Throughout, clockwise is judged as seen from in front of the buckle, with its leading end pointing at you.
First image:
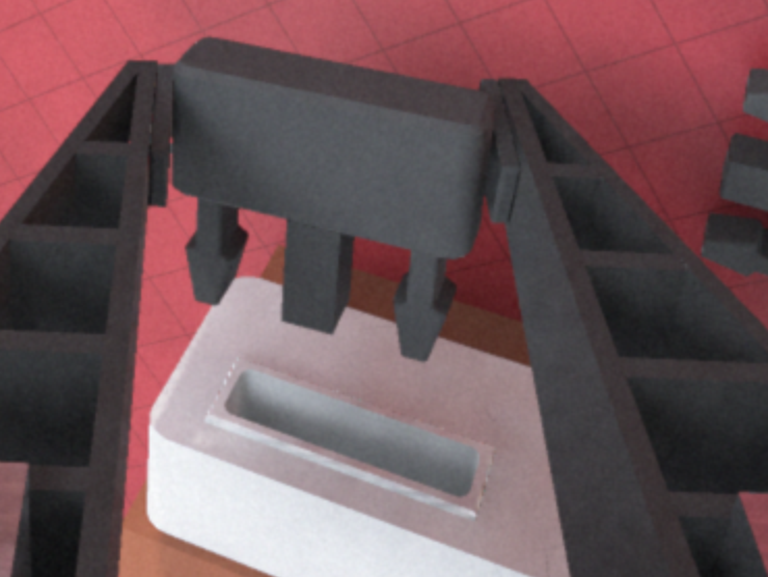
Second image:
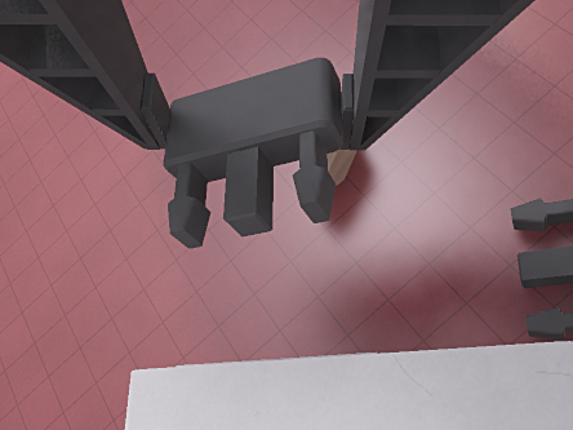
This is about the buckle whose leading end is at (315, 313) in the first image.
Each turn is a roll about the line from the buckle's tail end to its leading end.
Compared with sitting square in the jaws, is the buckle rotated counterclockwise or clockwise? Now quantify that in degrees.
counterclockwise, 21 degrees

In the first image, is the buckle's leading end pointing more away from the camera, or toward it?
away

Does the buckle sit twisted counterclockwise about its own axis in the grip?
yes

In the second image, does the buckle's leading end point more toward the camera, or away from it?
toward
